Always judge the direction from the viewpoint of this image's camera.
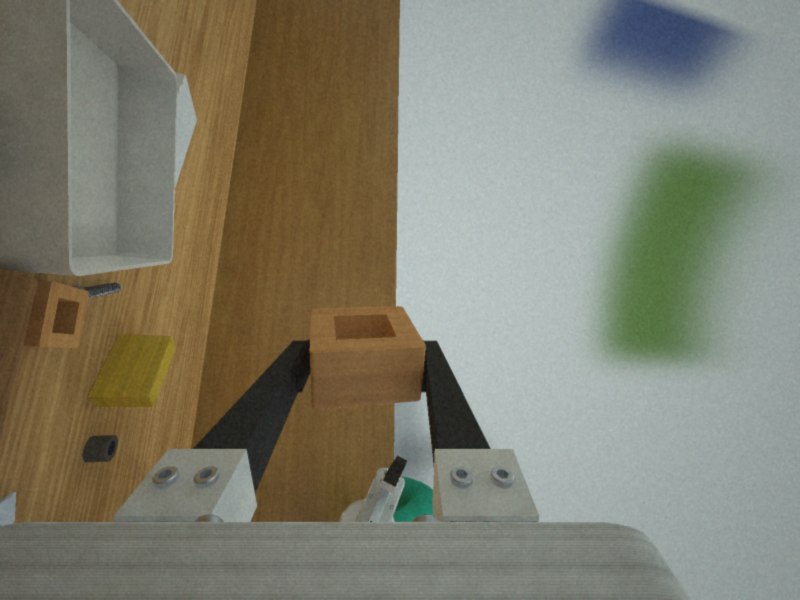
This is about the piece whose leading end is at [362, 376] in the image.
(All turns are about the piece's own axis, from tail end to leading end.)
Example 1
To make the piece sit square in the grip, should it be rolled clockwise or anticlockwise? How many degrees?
Clockwise, 12.0°
